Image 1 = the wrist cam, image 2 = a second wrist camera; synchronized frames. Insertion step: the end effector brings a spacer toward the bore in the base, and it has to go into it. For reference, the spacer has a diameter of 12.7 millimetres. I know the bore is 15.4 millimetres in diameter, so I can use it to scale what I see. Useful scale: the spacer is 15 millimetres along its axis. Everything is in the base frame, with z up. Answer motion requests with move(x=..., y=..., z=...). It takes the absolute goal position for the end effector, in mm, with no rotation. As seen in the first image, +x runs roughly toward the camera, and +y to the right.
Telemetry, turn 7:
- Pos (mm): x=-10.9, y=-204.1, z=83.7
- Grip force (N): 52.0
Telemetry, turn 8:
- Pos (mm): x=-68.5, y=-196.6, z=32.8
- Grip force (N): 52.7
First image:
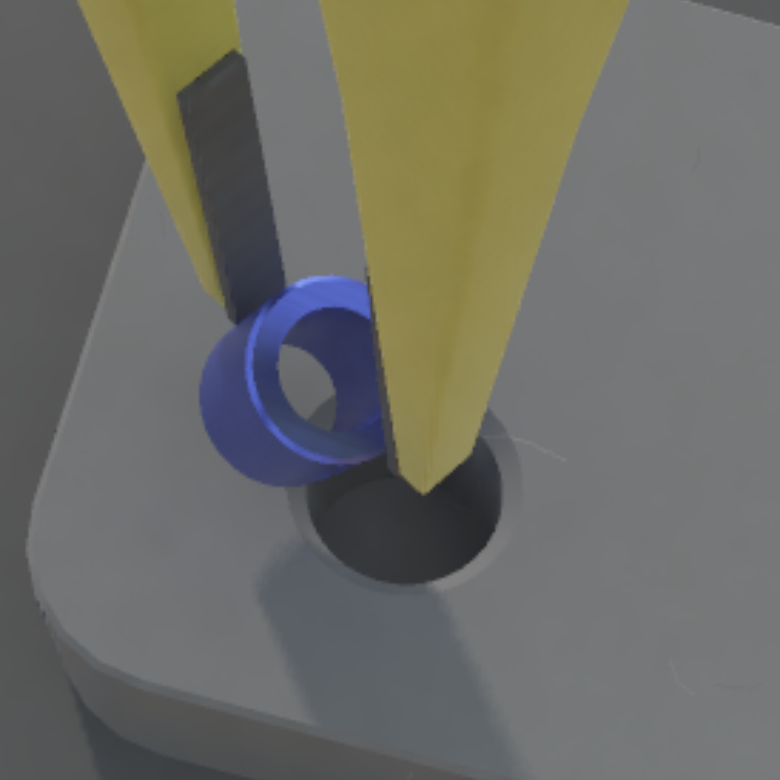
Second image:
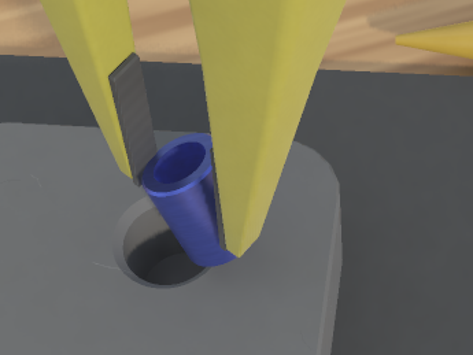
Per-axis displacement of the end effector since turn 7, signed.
x=-57.6, y=7.5, z=-50.9
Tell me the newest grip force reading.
52.7 N
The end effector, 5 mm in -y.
move(x=-68.5, y=-201.6, z=32.8)
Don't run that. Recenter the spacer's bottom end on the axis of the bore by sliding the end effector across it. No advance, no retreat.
move(x=-64.1, y=-187.4, z=32.8)
